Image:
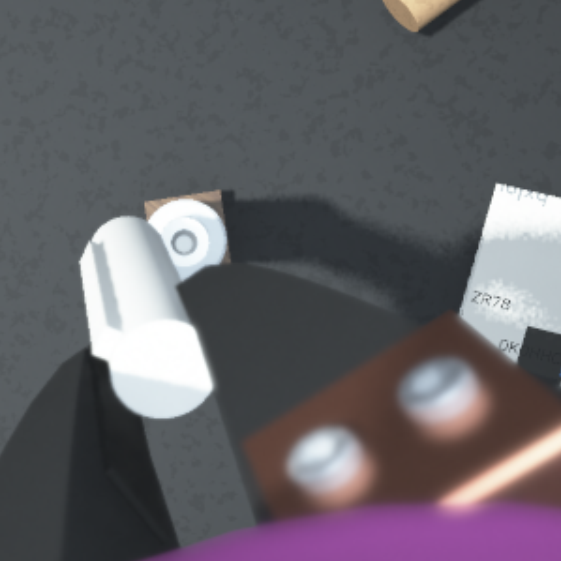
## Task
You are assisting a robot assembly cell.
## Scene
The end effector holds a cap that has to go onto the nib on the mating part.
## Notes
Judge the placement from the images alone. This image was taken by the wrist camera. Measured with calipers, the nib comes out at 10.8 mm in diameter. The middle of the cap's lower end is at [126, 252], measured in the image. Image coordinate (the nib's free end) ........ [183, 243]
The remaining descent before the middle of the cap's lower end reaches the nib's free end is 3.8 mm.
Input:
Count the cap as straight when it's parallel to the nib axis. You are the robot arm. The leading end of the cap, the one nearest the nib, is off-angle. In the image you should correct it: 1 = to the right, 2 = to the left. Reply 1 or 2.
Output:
1
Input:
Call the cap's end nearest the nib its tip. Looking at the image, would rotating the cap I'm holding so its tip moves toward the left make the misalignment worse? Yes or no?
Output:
Yes
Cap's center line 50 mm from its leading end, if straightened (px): [100, 268]
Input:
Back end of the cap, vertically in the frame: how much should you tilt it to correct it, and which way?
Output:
15°, up
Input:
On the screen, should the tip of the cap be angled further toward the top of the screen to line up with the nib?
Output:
No
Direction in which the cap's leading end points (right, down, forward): [0.00, -0.30, 0.95]
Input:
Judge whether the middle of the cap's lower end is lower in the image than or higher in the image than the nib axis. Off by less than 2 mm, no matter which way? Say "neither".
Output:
neither
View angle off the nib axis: 2°
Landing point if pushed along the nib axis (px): [128, 251]
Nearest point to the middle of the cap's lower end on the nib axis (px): [183, 244]
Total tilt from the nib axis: 17°
